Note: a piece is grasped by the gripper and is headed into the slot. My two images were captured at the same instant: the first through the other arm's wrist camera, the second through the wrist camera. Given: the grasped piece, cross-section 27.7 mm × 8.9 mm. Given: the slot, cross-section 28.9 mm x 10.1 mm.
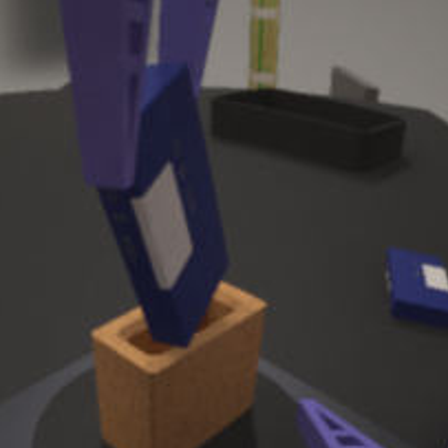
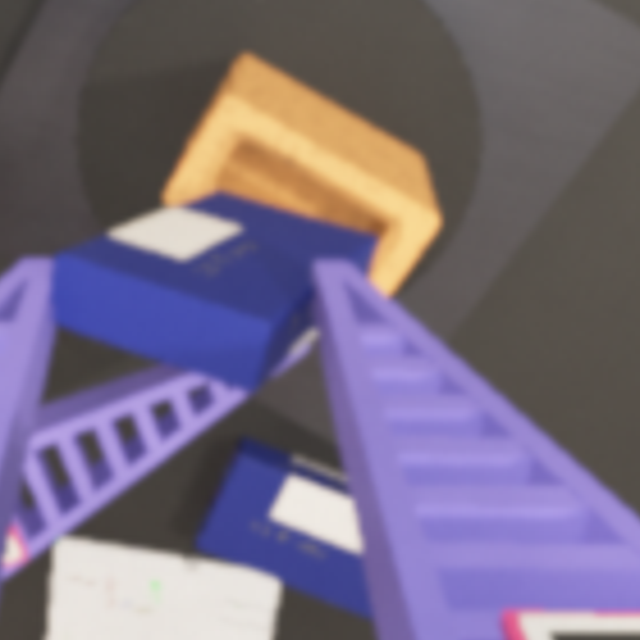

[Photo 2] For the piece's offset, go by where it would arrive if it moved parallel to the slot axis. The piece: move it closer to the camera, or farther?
Closer
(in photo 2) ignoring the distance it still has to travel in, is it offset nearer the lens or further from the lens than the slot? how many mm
further from the lens, 2.7 mm
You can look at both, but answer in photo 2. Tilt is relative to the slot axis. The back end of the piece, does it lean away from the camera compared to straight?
No
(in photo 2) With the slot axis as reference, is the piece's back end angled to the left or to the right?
left
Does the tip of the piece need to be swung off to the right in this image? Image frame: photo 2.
No.
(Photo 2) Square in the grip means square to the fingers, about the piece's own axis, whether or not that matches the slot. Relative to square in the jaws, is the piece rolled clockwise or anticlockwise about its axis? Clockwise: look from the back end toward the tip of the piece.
clockwise
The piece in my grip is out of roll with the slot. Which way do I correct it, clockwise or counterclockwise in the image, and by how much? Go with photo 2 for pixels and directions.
Clockwise, by 20°.
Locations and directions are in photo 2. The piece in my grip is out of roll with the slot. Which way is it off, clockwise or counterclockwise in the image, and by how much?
Counterclockwise, by 20°.
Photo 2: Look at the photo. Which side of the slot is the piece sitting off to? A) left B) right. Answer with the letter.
A
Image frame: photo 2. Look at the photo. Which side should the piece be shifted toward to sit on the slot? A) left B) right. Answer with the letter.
B
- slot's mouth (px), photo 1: (182, 317)
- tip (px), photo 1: (192, 300)
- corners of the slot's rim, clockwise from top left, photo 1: (123, 333), (207, 288), (237, 303), (153, 352)
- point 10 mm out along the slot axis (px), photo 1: (183, 281)
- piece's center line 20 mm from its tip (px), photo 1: (175, 233)
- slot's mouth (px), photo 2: (300, 210)
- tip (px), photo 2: (289, 237)
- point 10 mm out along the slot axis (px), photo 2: (298, 231)
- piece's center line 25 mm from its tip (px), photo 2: (233, 271)
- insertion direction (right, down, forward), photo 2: [0.13, -0.35, 0.93]
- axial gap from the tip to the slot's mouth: 5.9 mm
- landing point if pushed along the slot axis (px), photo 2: (290, 224)
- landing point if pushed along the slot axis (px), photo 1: (192, 322)
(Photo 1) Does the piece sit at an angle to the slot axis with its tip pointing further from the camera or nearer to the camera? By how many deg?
14° further
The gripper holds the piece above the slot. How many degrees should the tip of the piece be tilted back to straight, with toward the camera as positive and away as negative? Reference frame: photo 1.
+14°
